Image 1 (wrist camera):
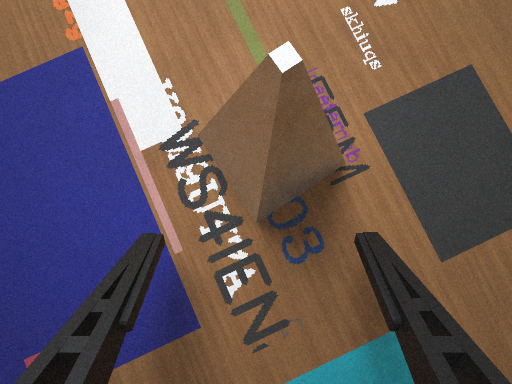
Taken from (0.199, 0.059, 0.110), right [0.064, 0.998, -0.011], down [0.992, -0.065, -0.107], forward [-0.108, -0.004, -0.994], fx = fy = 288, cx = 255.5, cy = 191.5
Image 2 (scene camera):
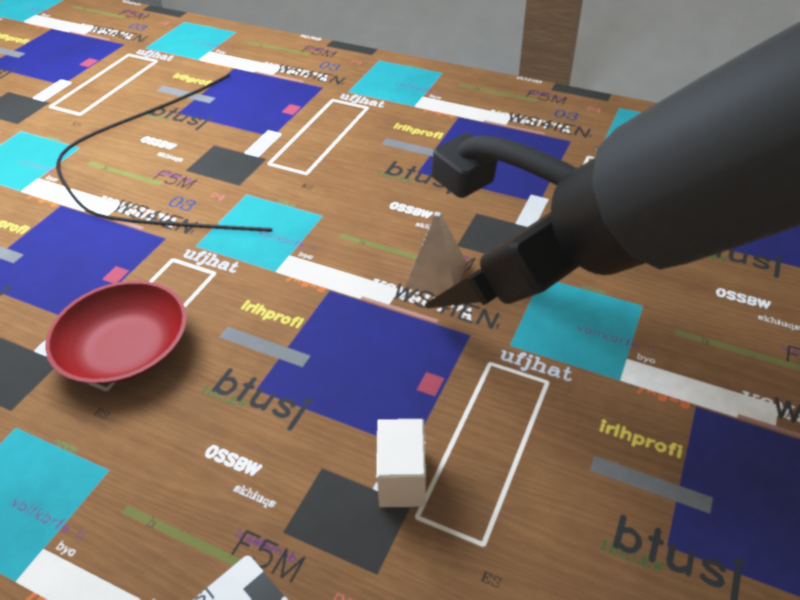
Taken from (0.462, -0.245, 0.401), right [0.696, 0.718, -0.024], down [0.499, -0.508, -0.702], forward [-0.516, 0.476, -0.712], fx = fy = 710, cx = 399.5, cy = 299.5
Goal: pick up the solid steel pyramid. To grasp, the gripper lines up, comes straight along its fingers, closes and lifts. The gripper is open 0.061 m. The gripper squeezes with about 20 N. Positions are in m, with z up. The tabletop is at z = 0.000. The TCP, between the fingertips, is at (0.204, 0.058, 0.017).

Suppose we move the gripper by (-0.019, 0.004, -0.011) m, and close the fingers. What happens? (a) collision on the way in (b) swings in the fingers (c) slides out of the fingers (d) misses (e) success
c
